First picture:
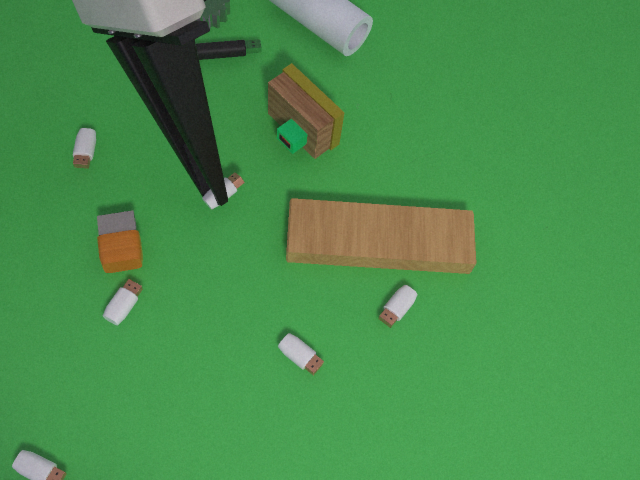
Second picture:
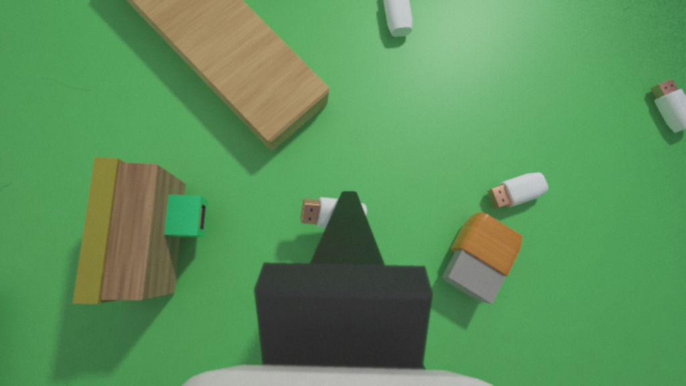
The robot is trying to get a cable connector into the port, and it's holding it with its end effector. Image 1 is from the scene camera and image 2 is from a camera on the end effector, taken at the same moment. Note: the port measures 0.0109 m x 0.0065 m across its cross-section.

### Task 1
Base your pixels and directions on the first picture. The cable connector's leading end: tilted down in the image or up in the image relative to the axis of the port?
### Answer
Up
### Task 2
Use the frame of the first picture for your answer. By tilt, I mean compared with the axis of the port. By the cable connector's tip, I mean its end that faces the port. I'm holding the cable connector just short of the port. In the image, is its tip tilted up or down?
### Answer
Up
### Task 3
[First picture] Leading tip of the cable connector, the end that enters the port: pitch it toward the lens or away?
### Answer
Away
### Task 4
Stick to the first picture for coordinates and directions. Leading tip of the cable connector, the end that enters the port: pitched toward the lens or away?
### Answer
Toward the lens
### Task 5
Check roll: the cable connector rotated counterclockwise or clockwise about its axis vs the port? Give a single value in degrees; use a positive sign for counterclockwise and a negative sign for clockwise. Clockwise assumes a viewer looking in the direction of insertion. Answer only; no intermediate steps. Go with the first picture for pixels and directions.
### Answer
36
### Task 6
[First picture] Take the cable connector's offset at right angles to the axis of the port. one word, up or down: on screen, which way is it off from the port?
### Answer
down
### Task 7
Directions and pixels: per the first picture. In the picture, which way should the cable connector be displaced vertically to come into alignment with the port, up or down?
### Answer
Up
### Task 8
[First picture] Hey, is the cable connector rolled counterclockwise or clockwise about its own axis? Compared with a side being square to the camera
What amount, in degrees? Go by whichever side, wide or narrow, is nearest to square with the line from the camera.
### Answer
Can't tell exactly from this view: somewhere between 37 degrees clockwise and 6 degrees clockwise. I'd look again from closer, or from another side.
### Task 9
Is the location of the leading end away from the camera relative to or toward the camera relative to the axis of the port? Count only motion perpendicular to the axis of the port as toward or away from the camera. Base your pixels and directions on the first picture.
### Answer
Toward
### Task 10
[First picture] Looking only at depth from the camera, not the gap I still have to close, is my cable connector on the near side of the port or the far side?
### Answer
It's on the near side.
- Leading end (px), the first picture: [239, 177]
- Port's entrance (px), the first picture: [284, 141]
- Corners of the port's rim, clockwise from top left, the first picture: [279, 133], [290, 143], [289, 149], [279, 139]
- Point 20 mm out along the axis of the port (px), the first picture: [263, 156]
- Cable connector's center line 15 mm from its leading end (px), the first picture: [222, 191]
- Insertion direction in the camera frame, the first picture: [0.74, -0.58, 0.34]
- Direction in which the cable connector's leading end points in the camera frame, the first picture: [0.75, -0.63, 0.17]
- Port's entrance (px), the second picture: [202, 217]
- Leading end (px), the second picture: [302, 210]
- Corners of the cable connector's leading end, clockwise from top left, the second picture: [303, 197], [304, 203], [301, 223], [299, 217]
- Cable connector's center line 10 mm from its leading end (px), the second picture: [323, 212]
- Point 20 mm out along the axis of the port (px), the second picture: [248, 218]
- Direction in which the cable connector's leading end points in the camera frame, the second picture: [-0.96, -0.10, -0.26]
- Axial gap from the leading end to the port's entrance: 44.0 mm
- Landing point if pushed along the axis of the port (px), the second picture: [201, 207]
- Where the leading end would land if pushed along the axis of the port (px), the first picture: [288, 142]
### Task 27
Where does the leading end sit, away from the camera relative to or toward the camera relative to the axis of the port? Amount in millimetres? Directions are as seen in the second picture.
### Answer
2.9 mm toward
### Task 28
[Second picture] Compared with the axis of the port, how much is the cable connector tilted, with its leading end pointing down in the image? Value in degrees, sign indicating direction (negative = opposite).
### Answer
-3
